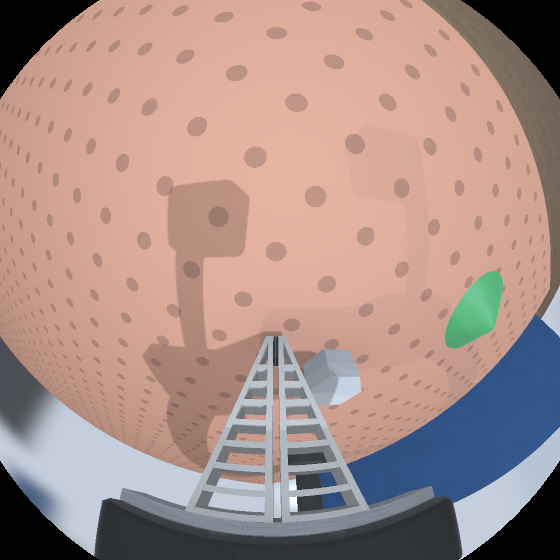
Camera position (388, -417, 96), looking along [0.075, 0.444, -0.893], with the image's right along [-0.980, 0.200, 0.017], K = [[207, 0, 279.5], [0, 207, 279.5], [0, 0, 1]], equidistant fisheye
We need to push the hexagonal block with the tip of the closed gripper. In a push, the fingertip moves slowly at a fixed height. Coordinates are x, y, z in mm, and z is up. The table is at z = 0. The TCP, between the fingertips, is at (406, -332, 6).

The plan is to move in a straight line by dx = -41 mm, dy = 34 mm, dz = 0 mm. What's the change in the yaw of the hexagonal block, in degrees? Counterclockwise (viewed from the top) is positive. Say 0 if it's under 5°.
-51

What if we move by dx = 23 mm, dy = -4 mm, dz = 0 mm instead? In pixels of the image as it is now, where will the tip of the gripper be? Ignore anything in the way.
(236, 341)

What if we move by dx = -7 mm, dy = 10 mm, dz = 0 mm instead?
(289, 351)

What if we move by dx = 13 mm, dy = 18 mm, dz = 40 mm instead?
(260, 417)

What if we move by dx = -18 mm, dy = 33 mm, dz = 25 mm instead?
(316, 400)
